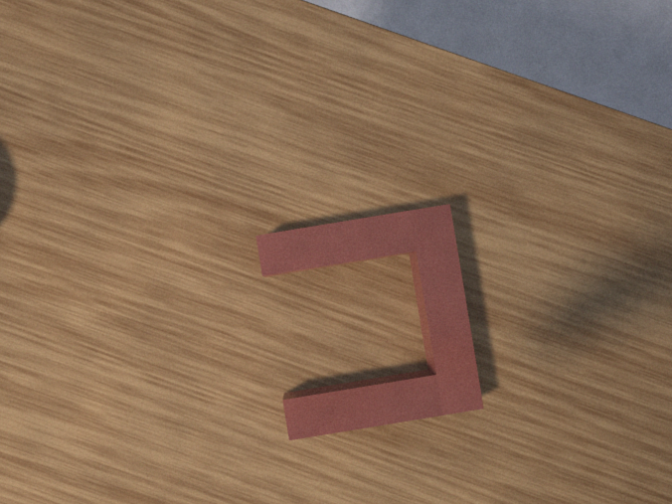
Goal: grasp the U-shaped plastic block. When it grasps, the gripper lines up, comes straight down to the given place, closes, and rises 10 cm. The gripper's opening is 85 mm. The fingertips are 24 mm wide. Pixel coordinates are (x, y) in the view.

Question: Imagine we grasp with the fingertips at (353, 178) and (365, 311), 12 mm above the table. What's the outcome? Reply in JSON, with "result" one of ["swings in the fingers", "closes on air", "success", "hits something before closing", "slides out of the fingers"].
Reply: {"result": "success"}
